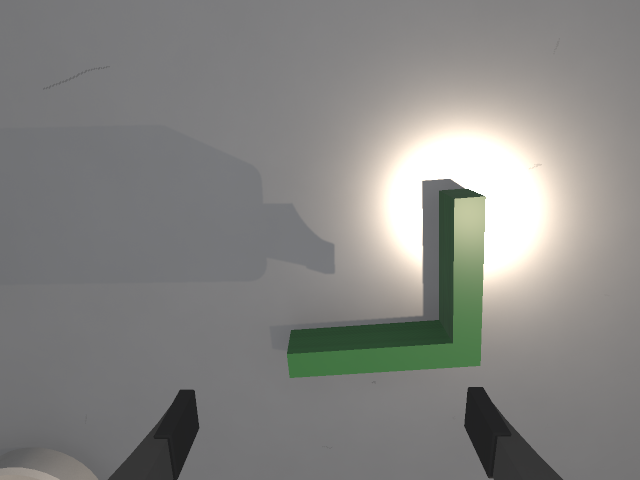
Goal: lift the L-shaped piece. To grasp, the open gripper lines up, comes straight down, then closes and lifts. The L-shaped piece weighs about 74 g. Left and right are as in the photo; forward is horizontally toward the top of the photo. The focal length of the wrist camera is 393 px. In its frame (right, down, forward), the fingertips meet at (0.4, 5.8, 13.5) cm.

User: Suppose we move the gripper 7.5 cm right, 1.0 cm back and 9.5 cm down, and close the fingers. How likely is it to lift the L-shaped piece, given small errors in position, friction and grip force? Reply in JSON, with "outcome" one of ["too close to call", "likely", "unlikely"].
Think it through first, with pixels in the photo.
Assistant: Open fingertips: (378, 312) and (538, 310)
Their height above the table: 1.4 cm
Way in: clear.
The fingers overlap it by 1.4 cm from their tips.
Width at the pads: 1.5 cm
Once gripped, the pads press on it head-on.
Weight: about 74 g
Center of mass: (413, 313), 2.7 cm horizontally from the middle of where it's gripped
The pads can hold that.
Answer: {"outcome": "likely"}
